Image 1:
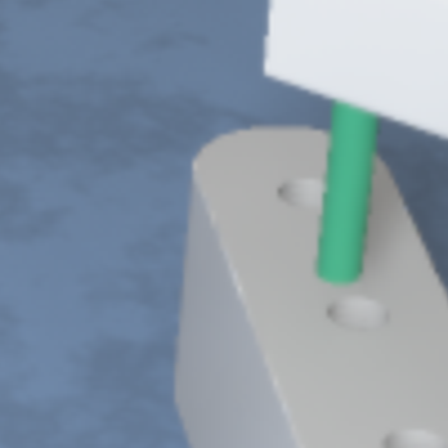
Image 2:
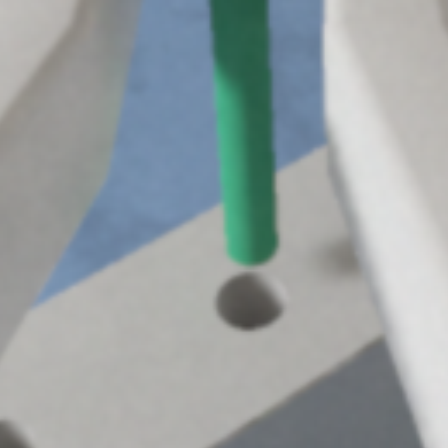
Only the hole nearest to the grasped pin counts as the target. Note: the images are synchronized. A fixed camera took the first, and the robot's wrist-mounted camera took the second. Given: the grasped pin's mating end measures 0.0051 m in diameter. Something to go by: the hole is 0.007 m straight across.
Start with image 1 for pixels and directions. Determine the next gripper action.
Shift the grasped pin 0.0027 m to the right and 0.0012 m nearer to the camera. Then push it straight in.
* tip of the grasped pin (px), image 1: (338, 272)
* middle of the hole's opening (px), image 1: (358, 314)
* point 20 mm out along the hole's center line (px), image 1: (377, 156)
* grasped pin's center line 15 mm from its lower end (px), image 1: (351, 153)
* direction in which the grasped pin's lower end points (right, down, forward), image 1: [-0.08, 0.82, 0.56]
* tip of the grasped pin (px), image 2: (252, 245)
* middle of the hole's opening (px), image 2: (251, 300)
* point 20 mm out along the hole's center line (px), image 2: (241, 151)
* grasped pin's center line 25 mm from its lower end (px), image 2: (241, 50)
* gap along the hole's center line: 0.0043 m
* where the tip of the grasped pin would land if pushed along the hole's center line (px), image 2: (254, 275)
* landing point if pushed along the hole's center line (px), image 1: (334, 305)
